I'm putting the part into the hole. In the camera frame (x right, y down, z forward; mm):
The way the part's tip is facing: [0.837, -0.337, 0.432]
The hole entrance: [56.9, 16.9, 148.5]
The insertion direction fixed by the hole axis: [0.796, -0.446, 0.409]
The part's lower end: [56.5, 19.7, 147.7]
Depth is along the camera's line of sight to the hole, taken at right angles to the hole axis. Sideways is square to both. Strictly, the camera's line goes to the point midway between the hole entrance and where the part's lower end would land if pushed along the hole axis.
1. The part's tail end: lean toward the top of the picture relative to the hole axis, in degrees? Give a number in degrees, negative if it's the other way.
6

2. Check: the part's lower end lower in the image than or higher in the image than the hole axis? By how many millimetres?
lower, 2 mm

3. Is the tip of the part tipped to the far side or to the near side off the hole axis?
far side
